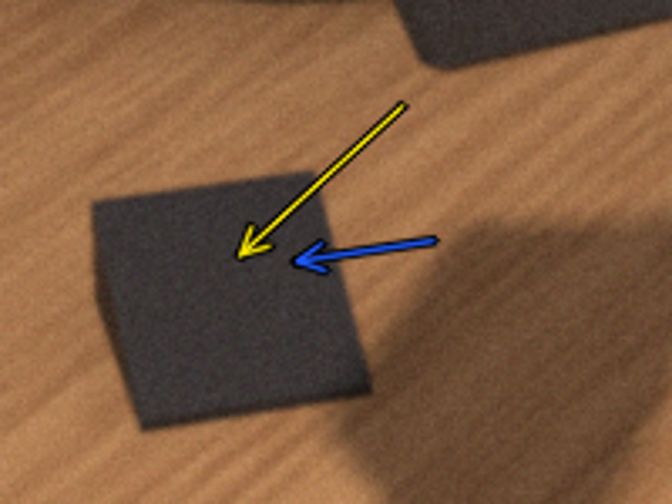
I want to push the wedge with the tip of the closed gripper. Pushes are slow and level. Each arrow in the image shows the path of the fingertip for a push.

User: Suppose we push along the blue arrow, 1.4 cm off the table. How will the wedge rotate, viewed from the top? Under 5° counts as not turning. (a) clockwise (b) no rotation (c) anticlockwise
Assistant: b
